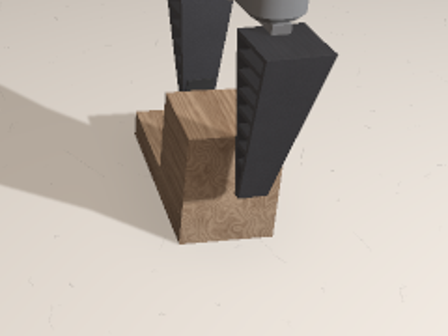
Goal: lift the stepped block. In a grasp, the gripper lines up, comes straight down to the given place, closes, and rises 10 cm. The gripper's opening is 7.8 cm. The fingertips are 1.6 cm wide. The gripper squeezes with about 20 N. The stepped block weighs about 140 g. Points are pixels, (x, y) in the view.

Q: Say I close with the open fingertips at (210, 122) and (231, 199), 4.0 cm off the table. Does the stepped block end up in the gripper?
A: Yes
